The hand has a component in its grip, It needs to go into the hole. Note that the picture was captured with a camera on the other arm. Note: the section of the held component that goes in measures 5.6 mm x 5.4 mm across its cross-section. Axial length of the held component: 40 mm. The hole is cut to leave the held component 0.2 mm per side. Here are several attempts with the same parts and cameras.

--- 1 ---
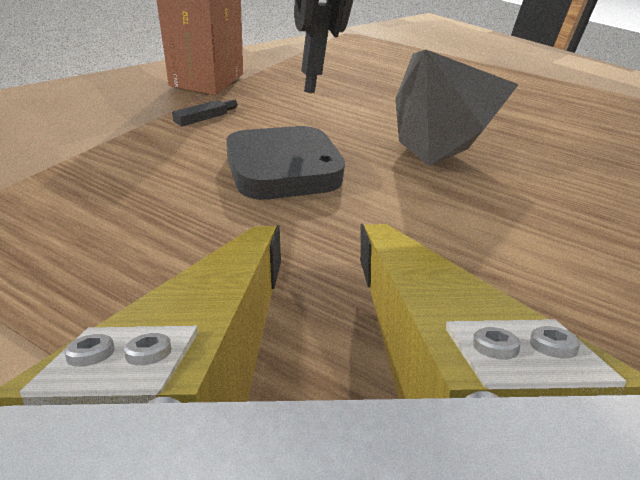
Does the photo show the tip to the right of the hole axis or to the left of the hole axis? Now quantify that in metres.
0.0109 m left
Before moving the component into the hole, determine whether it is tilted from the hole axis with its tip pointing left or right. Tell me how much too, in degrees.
4° left
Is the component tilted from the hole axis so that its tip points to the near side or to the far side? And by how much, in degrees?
1° to the near side

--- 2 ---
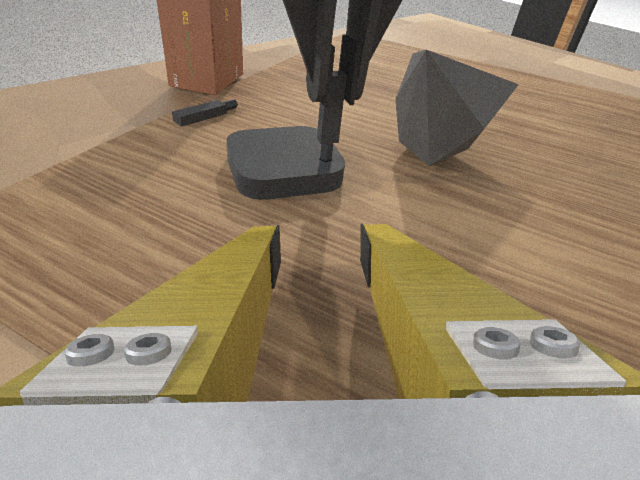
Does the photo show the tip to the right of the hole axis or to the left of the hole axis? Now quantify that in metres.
0.0000 m
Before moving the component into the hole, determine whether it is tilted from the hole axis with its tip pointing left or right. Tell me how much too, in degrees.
0°
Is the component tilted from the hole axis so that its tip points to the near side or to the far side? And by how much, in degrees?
0°

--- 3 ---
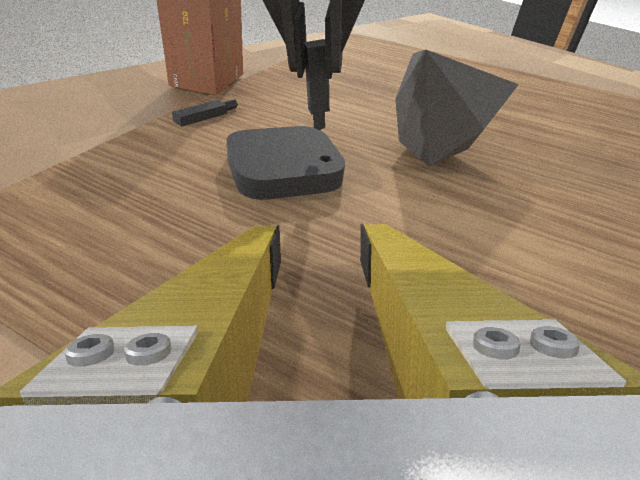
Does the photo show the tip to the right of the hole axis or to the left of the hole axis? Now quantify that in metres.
0.0044 m left
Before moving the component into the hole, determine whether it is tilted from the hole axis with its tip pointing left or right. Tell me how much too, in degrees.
6° right
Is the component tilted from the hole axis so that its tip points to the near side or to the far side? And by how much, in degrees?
9° to the far side

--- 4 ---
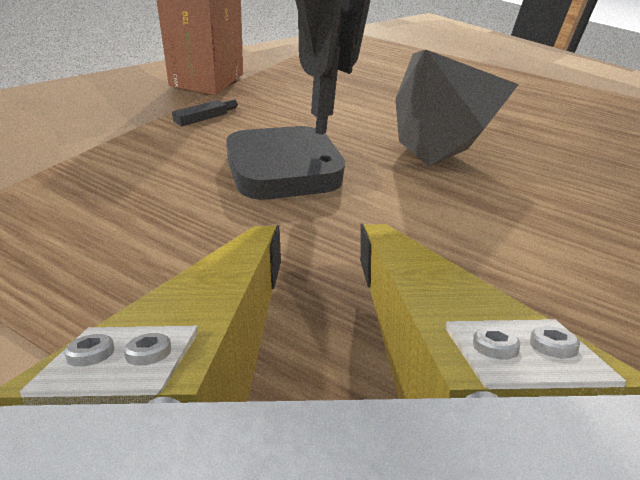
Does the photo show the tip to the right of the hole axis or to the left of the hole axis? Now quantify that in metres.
0.0038 m left
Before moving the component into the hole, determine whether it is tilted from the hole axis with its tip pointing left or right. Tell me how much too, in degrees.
0°
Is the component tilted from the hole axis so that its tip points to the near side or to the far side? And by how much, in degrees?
0°

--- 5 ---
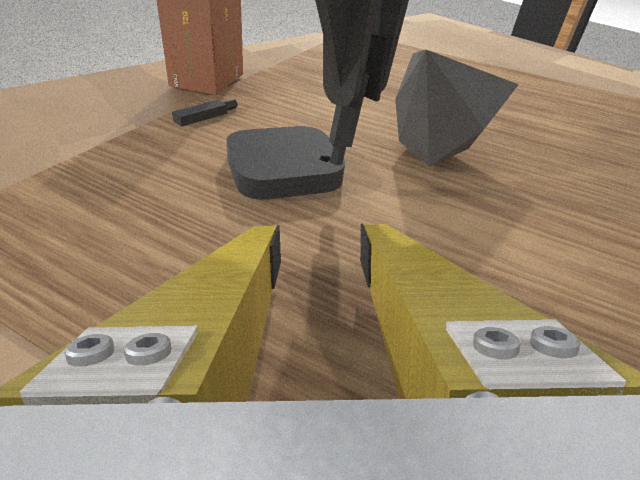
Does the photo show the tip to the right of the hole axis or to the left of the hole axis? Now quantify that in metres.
0.0049 m right
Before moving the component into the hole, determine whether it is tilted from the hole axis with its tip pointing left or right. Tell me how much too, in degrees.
5° left
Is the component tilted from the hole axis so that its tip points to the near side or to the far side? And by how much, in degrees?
4° to the near side

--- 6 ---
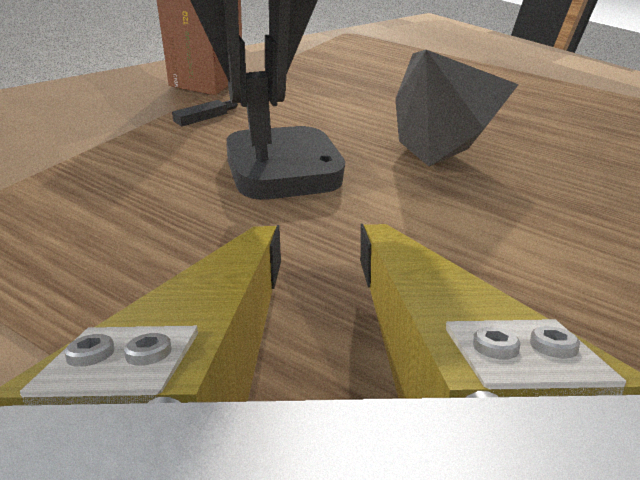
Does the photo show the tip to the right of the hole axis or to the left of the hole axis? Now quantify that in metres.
0.0297 m left
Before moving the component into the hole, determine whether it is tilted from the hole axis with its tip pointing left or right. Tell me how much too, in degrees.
4° right
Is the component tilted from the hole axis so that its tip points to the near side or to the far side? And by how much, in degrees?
7° to the far side

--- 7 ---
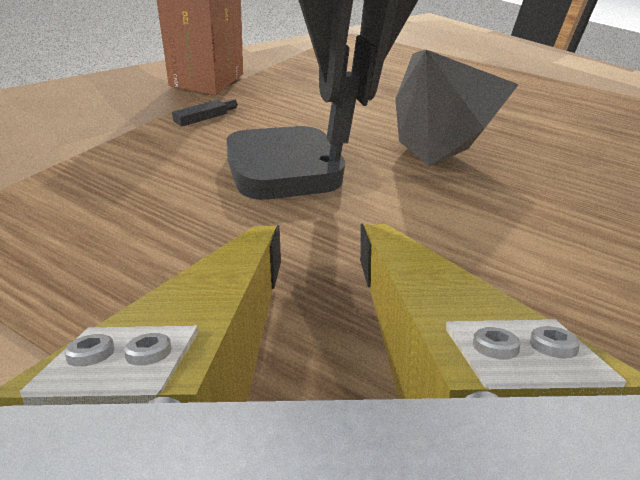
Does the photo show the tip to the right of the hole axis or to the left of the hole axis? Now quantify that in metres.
0.0040 m right
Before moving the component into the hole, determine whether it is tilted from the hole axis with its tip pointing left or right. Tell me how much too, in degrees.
2° left
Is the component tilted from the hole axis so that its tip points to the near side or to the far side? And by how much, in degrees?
1° to the near side

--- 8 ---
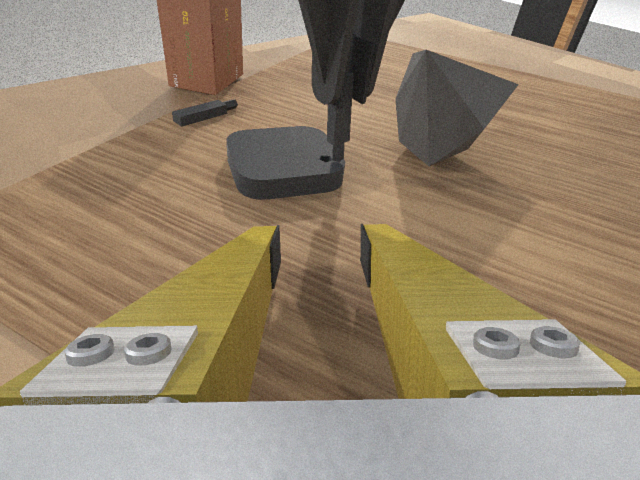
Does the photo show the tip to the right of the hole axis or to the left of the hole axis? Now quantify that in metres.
0.0056 m right
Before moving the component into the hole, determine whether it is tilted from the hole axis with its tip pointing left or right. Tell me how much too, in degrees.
4° right
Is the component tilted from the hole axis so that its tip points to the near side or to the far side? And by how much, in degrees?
2° to the far side
